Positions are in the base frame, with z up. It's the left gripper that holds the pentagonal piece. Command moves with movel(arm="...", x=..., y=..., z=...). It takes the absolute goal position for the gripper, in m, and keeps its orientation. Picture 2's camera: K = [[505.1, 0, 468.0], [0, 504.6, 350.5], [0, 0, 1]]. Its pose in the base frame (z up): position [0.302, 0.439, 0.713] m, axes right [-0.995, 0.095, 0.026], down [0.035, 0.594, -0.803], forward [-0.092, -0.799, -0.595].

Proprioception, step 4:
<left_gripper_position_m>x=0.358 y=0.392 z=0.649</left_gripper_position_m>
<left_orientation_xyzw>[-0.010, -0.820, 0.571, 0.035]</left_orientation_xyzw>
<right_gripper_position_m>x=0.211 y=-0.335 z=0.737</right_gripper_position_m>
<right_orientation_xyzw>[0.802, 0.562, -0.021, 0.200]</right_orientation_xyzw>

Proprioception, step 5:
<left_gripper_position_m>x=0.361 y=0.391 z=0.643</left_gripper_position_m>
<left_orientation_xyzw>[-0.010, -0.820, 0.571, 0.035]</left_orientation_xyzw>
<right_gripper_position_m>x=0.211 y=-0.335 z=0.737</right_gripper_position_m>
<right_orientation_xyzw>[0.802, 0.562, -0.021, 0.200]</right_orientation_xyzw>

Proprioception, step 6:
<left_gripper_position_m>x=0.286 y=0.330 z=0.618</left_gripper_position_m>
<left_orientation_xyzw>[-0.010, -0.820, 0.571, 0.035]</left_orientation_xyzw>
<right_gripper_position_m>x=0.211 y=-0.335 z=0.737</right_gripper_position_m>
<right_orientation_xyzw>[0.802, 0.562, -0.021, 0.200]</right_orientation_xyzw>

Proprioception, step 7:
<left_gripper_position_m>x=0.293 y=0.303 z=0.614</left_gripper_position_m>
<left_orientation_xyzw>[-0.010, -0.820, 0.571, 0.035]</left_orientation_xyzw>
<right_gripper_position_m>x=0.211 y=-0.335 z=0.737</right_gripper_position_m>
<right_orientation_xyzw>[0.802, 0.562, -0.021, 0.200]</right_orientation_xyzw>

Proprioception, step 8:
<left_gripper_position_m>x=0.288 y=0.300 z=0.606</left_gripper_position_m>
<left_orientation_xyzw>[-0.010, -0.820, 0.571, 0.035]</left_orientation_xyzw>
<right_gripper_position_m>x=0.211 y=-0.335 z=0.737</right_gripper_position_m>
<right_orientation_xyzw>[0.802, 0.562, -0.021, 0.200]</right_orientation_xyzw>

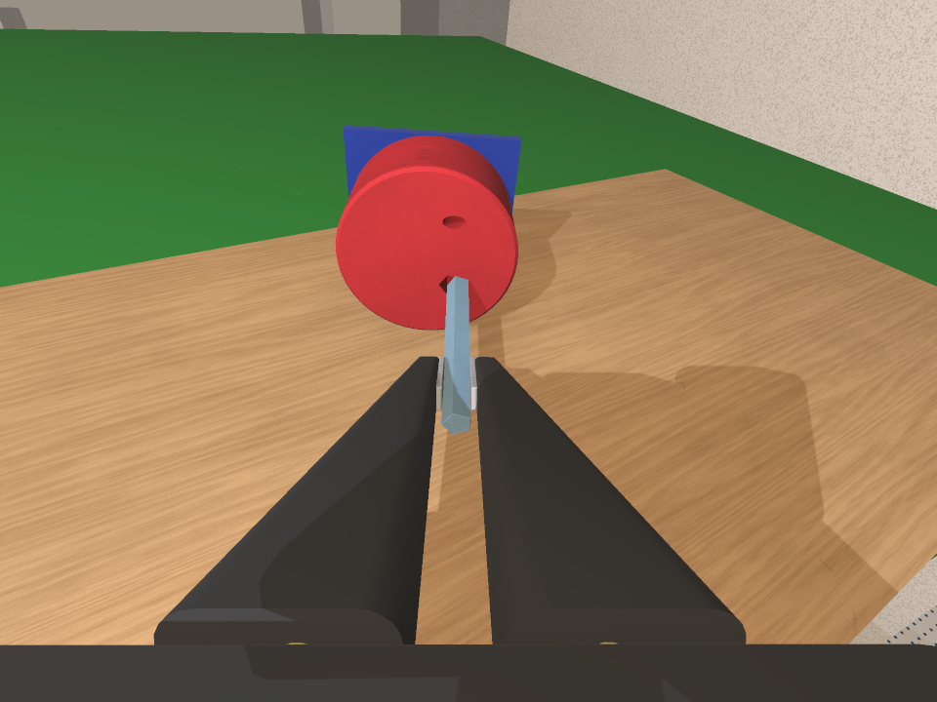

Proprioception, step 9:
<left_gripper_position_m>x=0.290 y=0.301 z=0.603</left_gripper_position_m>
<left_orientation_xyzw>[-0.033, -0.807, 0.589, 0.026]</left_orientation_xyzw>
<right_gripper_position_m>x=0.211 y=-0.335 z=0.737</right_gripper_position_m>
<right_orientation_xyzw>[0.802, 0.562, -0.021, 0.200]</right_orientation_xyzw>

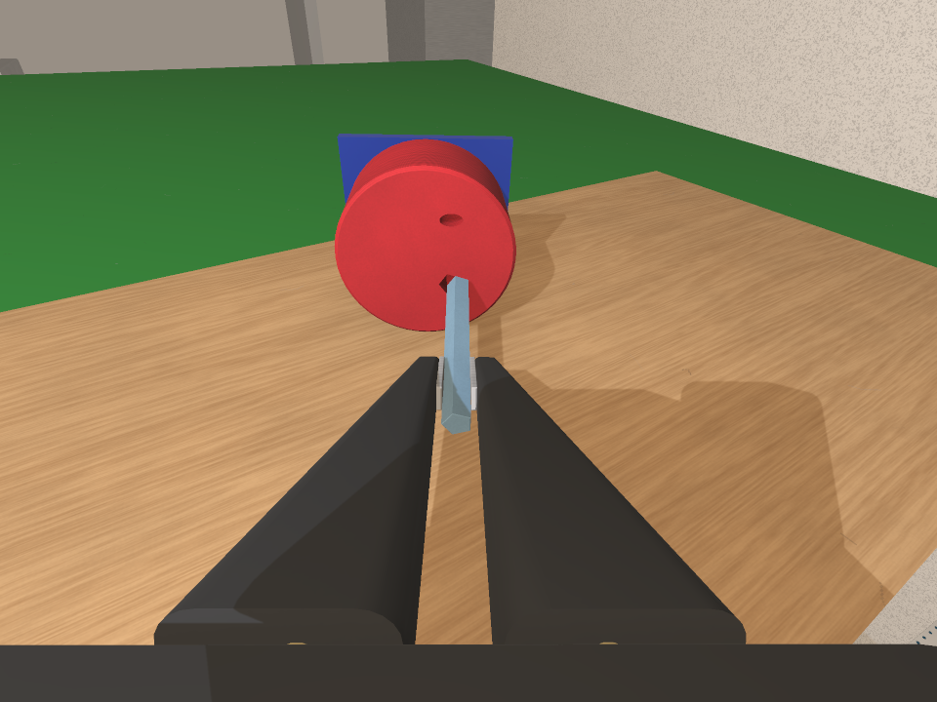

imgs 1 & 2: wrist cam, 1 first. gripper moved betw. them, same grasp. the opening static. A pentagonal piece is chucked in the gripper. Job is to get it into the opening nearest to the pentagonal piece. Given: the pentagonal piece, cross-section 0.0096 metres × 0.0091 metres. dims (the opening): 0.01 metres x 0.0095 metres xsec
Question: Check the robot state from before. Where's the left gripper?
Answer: x=0.290 y=0.301 z=0.603
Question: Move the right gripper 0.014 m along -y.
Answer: movel(arm="right", x=0.211, y=-0.349, z=0.737)
